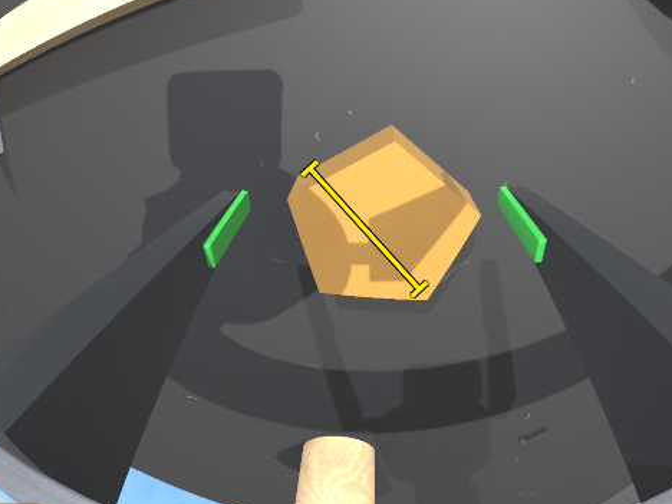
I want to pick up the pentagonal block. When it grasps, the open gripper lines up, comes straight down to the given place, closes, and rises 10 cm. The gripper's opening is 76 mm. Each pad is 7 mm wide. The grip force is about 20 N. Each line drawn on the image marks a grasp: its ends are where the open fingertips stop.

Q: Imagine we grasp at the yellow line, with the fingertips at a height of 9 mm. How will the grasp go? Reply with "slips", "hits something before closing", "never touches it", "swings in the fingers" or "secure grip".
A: secure grip
